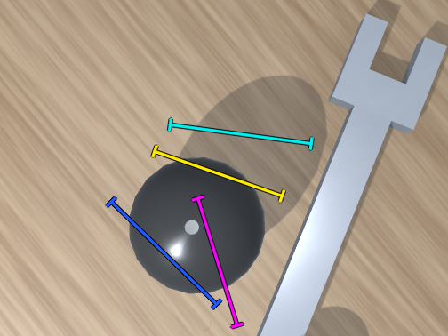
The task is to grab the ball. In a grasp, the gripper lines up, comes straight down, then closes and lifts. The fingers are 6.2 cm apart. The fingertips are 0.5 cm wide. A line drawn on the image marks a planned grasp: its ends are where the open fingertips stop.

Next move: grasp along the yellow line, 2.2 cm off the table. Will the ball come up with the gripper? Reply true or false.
false
